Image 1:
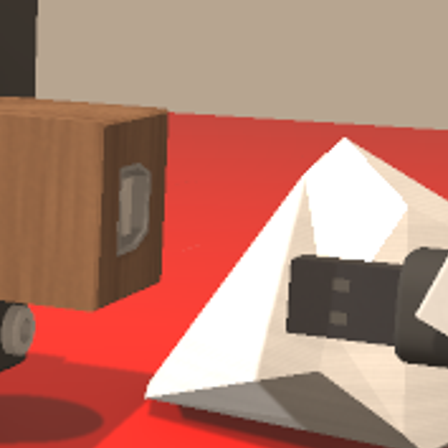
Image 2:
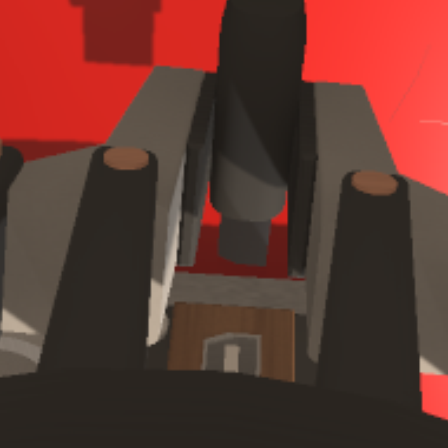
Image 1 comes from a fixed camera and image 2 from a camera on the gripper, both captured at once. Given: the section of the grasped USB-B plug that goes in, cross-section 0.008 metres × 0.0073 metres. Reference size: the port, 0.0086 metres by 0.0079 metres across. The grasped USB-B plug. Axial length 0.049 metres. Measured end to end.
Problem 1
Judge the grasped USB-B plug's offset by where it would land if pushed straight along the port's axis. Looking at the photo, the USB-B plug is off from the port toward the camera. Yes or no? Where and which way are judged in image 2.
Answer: No
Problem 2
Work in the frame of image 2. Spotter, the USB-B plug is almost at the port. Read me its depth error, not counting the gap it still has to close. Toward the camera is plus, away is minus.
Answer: -7 mm
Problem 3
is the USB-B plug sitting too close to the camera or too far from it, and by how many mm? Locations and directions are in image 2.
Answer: too far from the camera, 7 mm
